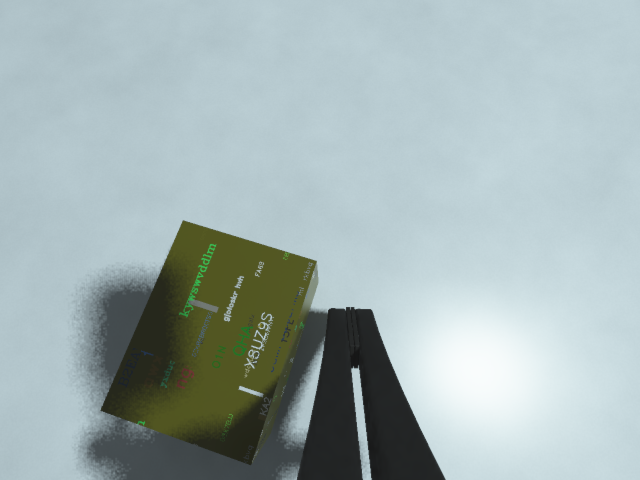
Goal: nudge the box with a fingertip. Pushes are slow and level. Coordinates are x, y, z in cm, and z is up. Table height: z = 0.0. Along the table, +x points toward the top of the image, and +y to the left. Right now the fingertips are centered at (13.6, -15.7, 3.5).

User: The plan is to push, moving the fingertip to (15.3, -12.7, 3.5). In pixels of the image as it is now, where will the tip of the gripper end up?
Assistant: (275, 274)

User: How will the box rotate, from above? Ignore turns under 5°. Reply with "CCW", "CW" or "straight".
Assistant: CCW

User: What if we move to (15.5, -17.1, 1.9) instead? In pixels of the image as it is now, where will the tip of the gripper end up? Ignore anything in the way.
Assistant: (379, 276)

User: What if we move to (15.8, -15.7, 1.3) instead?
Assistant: (345, 272)

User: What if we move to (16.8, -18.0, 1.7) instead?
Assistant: (395, 249)
